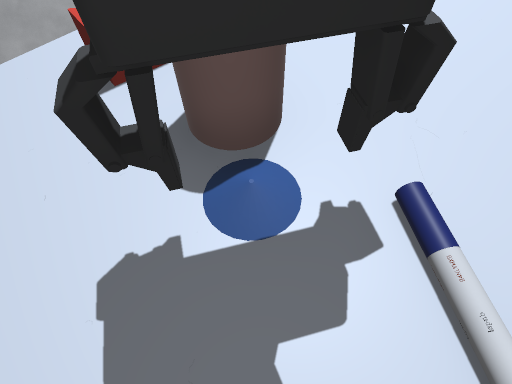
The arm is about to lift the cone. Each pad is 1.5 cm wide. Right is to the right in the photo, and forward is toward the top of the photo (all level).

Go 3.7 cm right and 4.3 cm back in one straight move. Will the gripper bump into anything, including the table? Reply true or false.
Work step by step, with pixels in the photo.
Path of the gripper's tip: (264, 157) to (358, 237)
Height above the table: 4.4 cm to 4.4 cm
Nothing is in the way.
Answer: false
